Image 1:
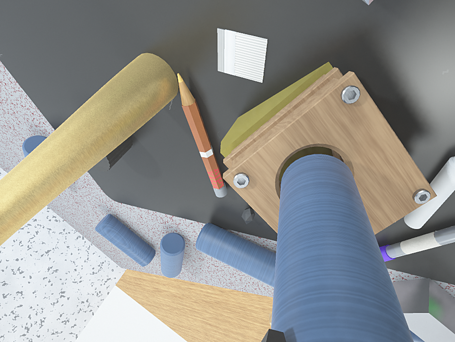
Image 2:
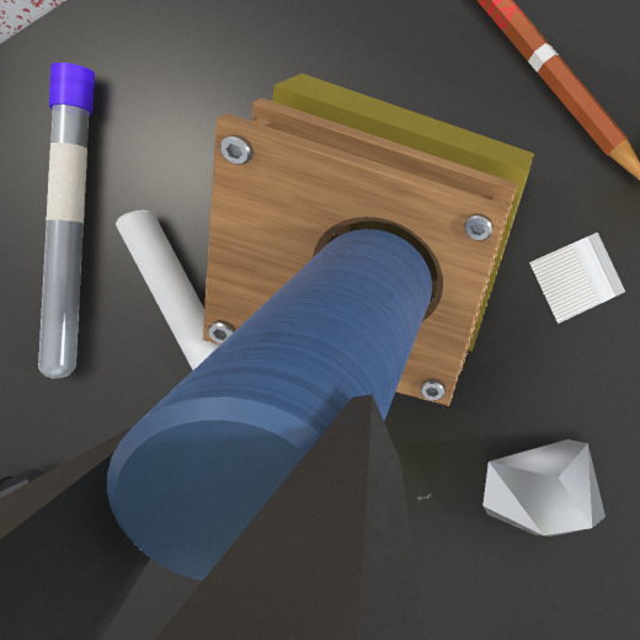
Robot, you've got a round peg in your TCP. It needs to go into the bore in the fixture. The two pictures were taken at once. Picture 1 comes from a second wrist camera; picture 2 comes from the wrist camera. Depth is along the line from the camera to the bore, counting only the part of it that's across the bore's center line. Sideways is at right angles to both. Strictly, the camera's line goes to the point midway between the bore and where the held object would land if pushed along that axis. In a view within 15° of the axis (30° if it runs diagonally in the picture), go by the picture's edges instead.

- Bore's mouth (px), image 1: x=314, y=181
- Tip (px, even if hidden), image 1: x=316, y=183
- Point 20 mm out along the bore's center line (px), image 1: x=329, y=205
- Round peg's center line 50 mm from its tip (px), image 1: x=329, y=277
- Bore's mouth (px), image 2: x=378, y=276
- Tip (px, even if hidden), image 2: x=374, y=282
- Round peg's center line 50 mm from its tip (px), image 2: x=315, y=371
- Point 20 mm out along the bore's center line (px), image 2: x=349, y=317
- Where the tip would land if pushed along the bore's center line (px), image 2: x=378, y=277
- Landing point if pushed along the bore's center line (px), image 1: x=314, y=180

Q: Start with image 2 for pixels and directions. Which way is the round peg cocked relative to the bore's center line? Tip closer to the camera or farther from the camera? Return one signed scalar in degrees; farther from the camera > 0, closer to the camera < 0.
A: 12

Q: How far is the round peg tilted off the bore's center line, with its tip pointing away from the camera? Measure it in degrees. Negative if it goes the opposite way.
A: 12

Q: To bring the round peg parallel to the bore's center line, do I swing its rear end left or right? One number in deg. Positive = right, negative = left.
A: 0

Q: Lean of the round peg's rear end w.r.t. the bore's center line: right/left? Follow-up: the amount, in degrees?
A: 0 degrees
